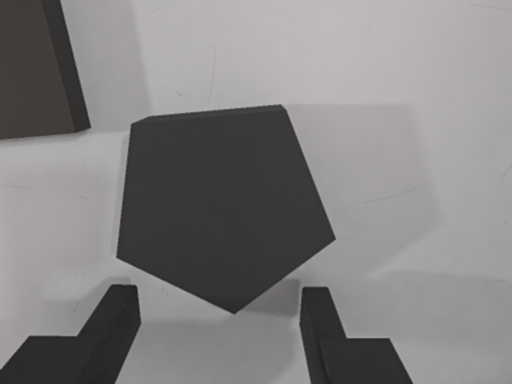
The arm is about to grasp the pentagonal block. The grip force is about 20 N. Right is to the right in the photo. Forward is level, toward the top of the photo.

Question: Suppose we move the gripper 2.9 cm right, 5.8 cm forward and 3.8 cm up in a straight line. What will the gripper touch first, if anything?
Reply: Nothing
